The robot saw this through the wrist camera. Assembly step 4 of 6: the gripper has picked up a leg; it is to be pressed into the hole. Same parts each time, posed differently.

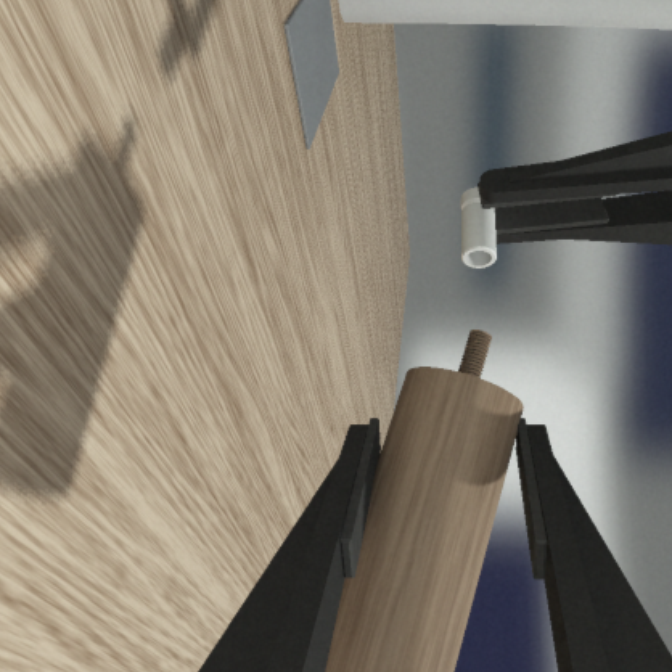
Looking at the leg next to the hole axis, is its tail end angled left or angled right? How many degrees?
17° left
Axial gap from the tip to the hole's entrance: 24.9 mm

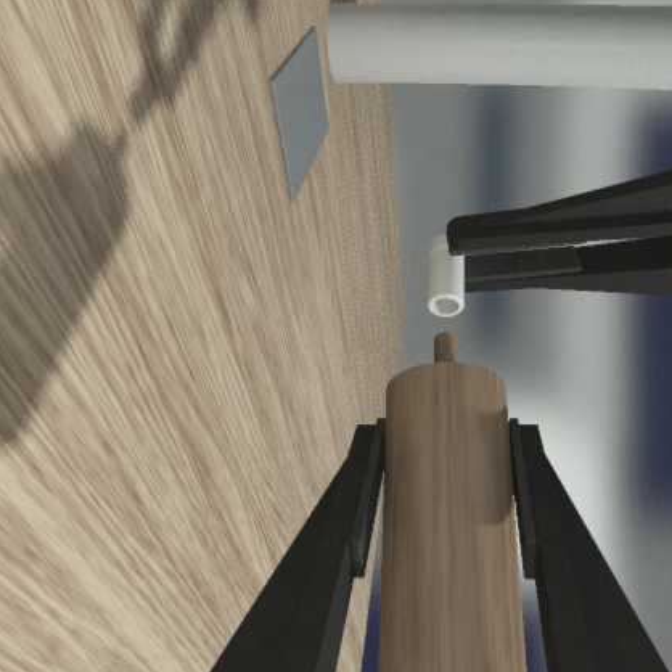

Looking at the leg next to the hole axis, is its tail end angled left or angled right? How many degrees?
2° right
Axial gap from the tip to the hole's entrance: 9.0 mm

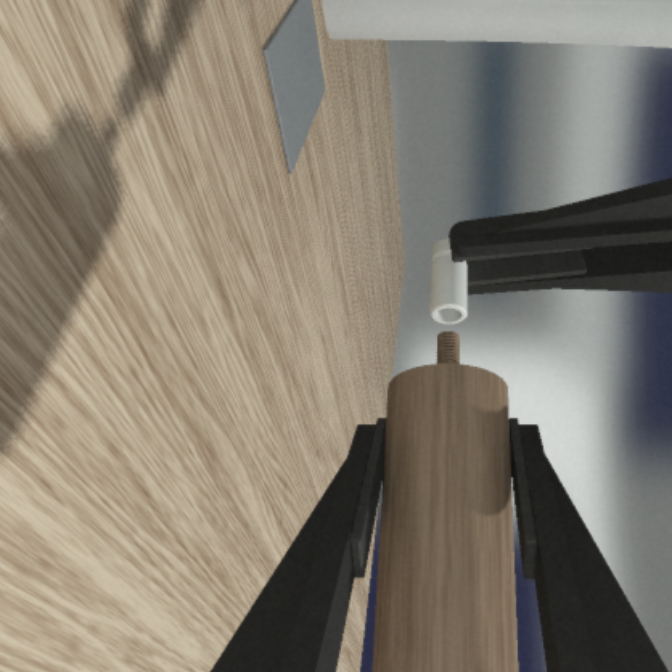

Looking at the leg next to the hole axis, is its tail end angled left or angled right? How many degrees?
0°
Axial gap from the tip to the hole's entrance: 6.4 mm

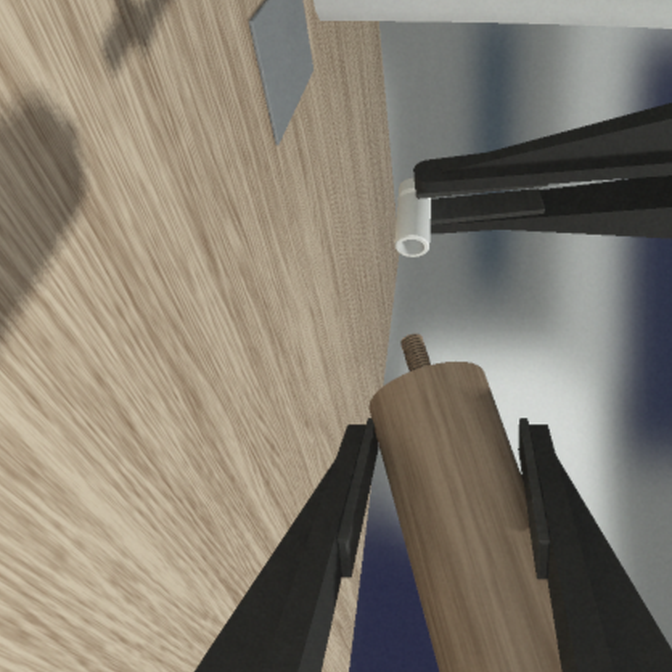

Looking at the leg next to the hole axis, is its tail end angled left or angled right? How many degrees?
18° right
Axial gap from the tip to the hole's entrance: 29.0 mm

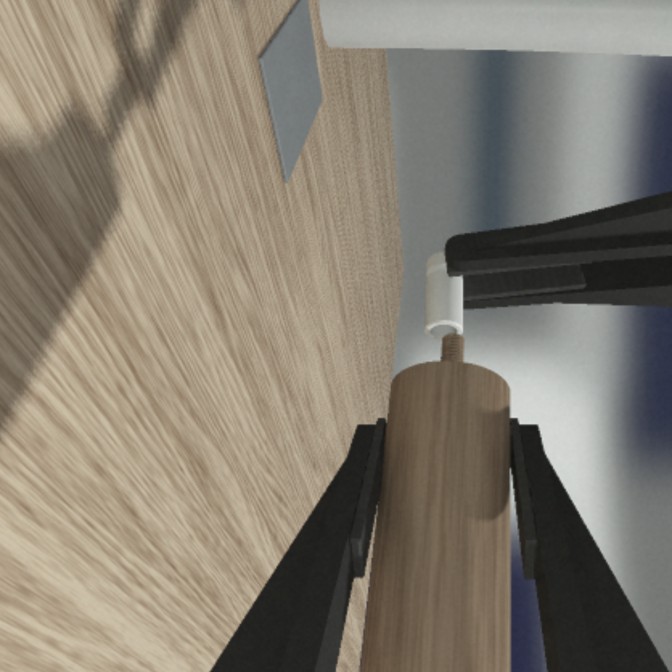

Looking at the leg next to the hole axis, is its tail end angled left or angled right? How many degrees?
2° left
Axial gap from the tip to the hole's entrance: 0.3 mm

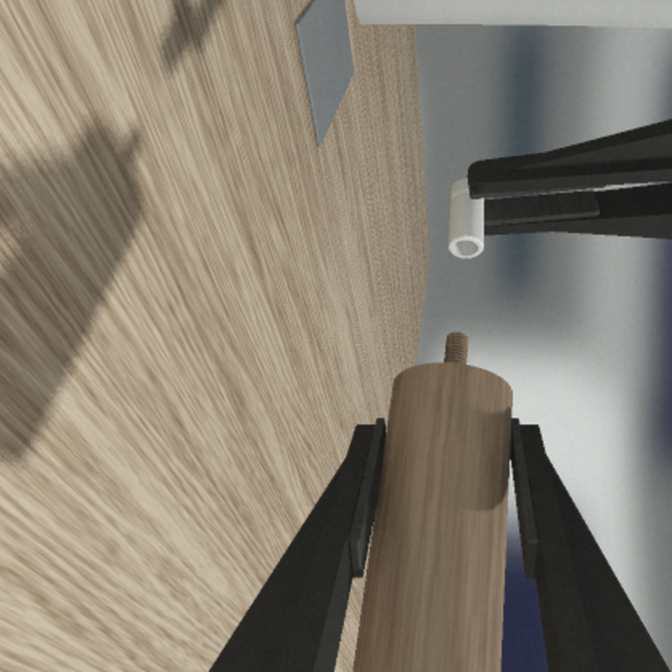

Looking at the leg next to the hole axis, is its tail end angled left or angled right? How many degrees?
3° left
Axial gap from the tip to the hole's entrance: 26.3 mm

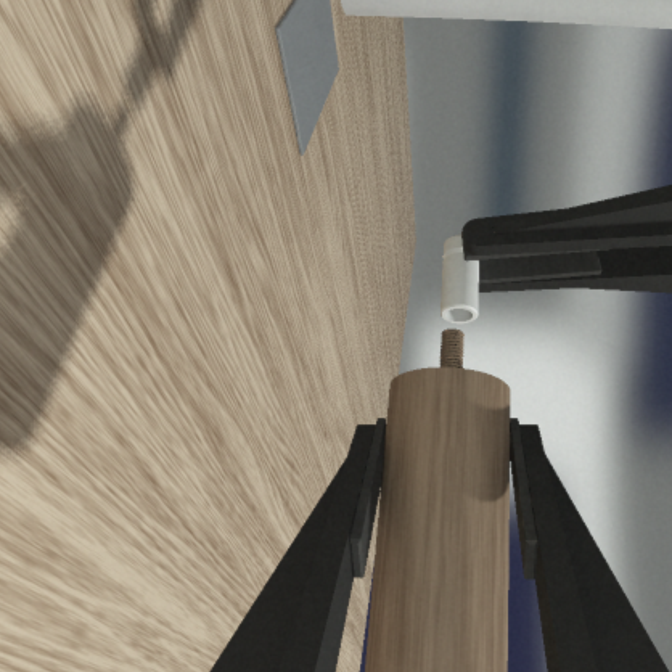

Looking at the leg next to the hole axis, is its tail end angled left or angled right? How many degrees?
1° left
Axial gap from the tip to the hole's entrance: 4.9 mm

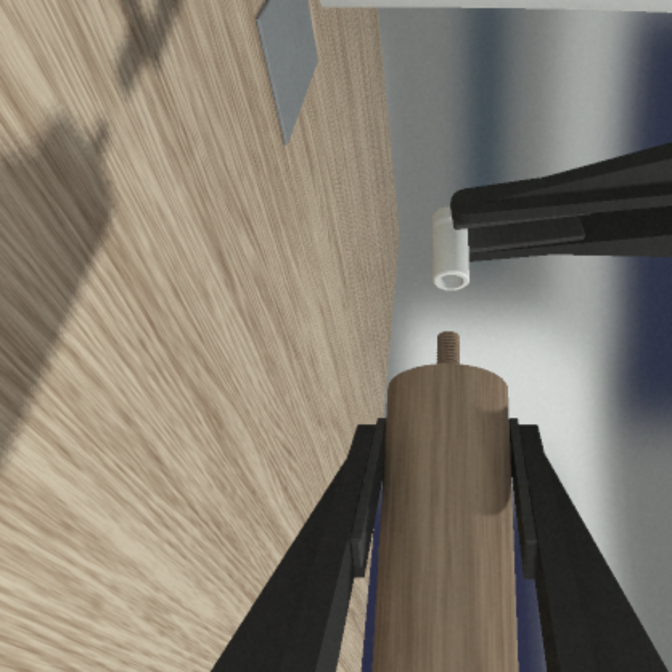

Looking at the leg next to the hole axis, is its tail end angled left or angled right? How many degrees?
1° left
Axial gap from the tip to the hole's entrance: 15.9 mm
